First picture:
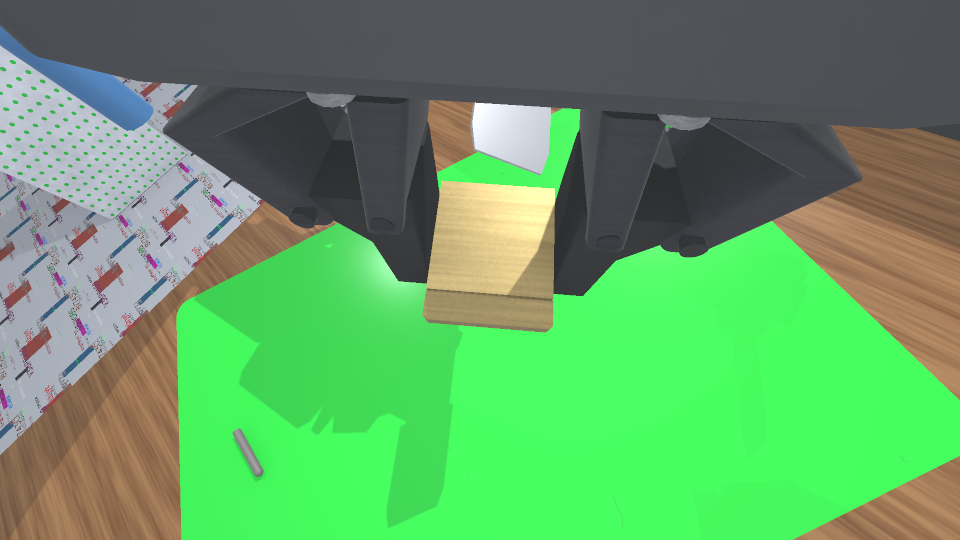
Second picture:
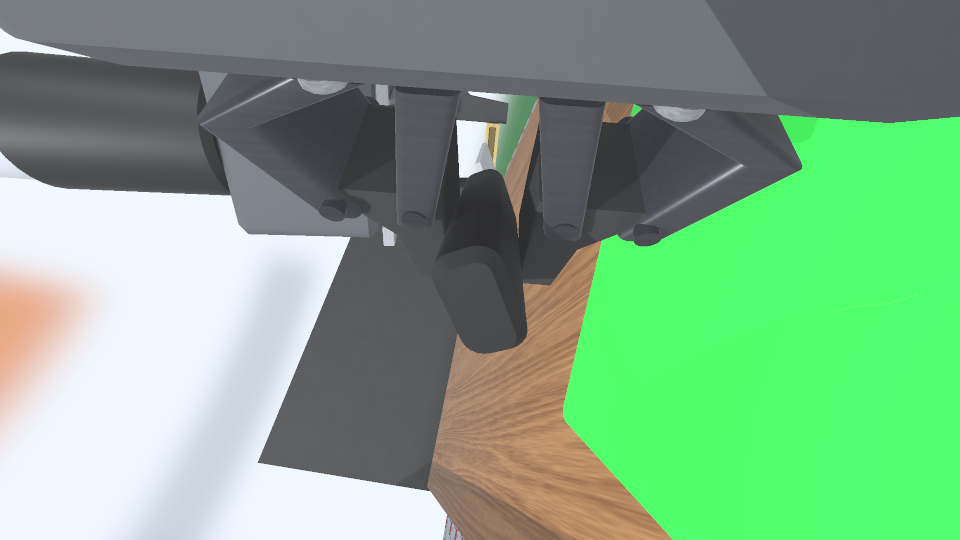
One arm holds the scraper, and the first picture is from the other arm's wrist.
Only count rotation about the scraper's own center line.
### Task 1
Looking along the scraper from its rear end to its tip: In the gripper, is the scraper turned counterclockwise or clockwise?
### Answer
counterclockwise
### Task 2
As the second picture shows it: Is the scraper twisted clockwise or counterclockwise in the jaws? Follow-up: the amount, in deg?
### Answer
counterclockwise, 23 degrees
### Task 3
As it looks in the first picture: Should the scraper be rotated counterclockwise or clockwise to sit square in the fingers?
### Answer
counterclockwise
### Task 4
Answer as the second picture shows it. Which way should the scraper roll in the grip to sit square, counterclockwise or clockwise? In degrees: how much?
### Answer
clockwise, 23 degrees
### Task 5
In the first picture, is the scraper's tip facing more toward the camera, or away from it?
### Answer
toward
